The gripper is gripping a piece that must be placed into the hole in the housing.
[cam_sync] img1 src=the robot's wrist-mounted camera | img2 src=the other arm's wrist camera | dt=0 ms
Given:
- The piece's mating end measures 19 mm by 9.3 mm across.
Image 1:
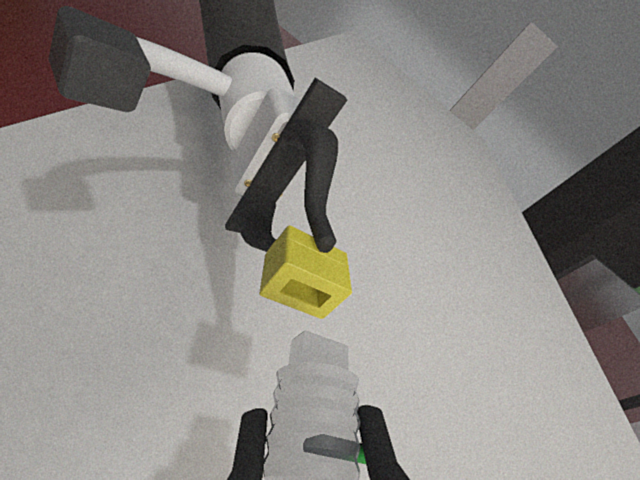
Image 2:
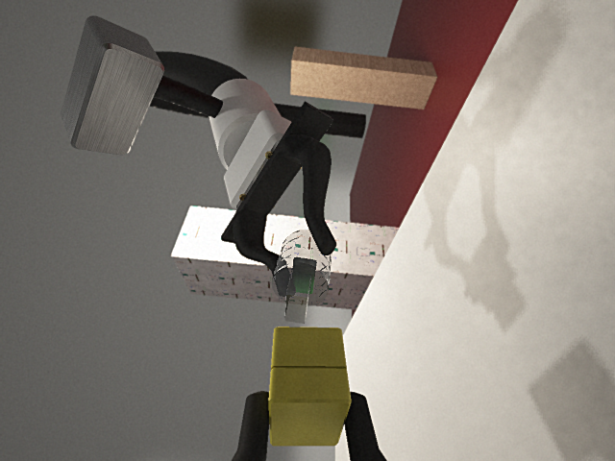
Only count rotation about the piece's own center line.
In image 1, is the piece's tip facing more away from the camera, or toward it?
Away
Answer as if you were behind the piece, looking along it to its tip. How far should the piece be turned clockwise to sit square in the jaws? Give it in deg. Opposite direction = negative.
-29
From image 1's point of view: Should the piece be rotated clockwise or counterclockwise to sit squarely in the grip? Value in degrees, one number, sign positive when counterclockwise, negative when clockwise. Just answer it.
29
